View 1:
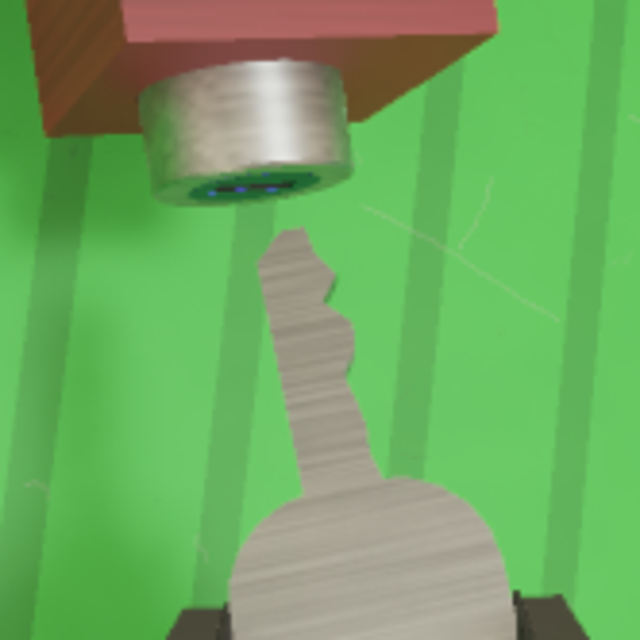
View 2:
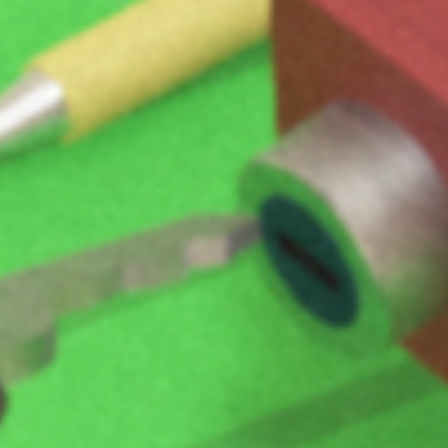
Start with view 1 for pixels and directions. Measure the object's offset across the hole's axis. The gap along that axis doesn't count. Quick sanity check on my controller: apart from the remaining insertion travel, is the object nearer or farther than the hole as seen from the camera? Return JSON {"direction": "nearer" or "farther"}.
{"direction": "nearer"}
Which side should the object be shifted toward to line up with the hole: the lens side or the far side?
the far side
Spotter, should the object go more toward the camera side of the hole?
No
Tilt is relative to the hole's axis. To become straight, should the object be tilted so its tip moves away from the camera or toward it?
It should be tilted so its tip moves toward the camera.
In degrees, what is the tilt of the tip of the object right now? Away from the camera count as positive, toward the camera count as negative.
+17°
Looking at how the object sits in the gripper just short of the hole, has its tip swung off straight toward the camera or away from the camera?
Its tip has swung 17° away from the camera.
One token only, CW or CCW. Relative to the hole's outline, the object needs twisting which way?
CW
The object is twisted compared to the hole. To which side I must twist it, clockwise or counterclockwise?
Clockwise
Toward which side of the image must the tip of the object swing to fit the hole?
Right
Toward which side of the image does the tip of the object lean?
Left
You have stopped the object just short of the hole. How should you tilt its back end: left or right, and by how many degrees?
Left, 3°
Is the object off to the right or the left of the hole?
It's off to the right.
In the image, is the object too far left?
No
